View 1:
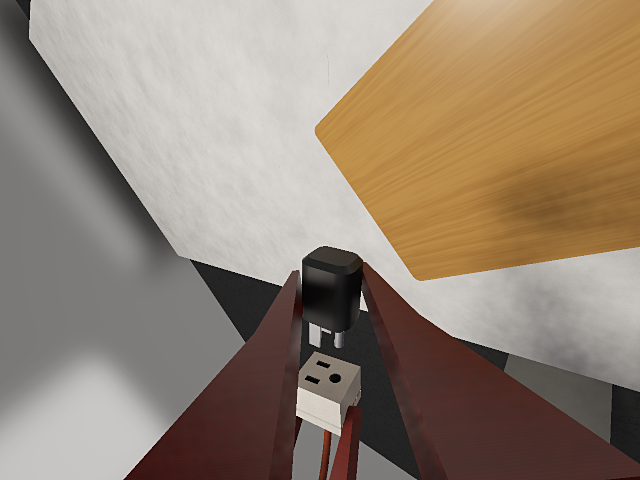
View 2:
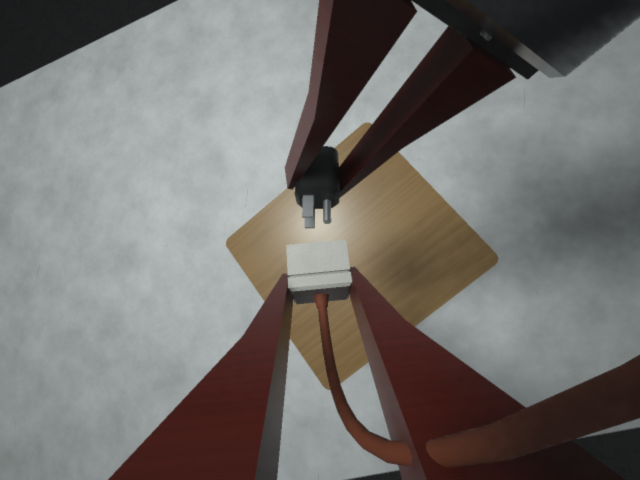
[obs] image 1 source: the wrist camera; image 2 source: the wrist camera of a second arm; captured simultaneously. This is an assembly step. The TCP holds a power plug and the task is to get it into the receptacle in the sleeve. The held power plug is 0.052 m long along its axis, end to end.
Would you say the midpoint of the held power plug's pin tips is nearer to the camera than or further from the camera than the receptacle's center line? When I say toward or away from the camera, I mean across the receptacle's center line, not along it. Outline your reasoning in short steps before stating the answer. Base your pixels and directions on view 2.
View 2: tip at x=317, y=222, receptacle at x=317, y=253
View 1: tip at x=329, y=341, receptacle at x=325, y=374
Let g be the gap along the axis, d the offset away from view 2's camera, and s the offset to the right in view 2
s ≈ 1.8 mm
In view 2 it looks 17.8 mm out along the axis: 0.92 g - 0.4 d = 17.8
In view 1 it looks 16.1 mm out along the axis: 0.72 g + 0.59 d - 0.36 s = 16.1
Solving: g = 20.7 mm, d = 3.1 mm
=> further

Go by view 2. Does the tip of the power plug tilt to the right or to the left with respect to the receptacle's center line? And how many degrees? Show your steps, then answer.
Tip at x=317, y=222
50 mm back along its center line: x=317, y=157
If it were straight, that would be at x=310, y=158
The difference has a component of 7.0 px to the right
At about 1.5 px/mm, that's 7.0 / 1.5 = 4.7 mm
Its back end leans asin(4.7 / 50) = 5° that way, so its tip points to the left
=> left, 5°

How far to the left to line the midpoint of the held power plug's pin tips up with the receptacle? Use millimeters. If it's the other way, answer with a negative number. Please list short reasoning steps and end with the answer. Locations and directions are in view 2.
Tip at x=317, y=222, receptacle at x=317, y=253
Gap along the axis ≈ 20.8 mm
Pushed straight in, it lands at x=320, y=255
Its miss has a component of 3.2 px to the right
Scale that way ≈ 1.8 px/mm
Offset = 3.2 / 1.8 = 1.8 mm
=> 1.8

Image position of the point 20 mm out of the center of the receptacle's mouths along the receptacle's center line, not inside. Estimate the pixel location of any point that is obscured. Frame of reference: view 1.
x=323, y=345

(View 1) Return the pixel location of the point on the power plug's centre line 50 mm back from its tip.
x=332, y=258

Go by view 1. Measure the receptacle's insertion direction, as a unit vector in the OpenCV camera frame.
[0.06, 0.94, 0.33]

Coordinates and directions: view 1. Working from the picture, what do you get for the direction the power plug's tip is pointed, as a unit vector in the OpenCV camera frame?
[-0.02, 0.93, 0.37]

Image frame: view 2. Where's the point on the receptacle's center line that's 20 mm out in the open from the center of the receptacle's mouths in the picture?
x=314, y=221

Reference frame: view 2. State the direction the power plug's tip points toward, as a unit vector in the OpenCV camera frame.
[0.00, 0.89, -0.45]

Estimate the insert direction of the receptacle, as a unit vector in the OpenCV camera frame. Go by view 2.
[0.09, 0.89, -0.44]

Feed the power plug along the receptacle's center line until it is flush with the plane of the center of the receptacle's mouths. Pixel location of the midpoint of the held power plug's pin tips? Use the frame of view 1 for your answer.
x=331, y=372

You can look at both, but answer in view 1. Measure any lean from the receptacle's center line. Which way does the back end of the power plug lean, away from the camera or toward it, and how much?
Toward the camera, 2 degrees.

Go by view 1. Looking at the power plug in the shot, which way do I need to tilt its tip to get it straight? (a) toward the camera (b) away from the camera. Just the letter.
a

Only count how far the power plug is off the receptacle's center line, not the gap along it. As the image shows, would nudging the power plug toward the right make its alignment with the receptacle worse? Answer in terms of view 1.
Yes

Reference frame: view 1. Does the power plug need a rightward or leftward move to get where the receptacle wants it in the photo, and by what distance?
Leftward, 3.0 mm
